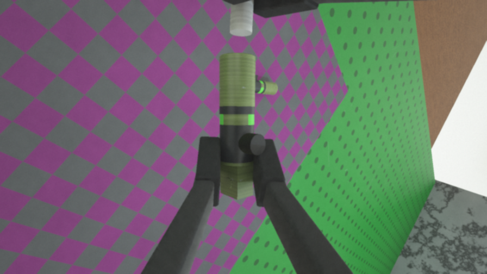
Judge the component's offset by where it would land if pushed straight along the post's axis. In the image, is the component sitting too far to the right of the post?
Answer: No

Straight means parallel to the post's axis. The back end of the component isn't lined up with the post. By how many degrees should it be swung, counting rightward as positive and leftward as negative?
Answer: -2°

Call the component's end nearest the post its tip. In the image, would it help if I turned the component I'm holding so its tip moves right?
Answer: Yes

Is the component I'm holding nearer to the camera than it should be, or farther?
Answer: It's farther than it should be.

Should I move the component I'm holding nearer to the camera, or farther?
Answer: I should move it nearer.
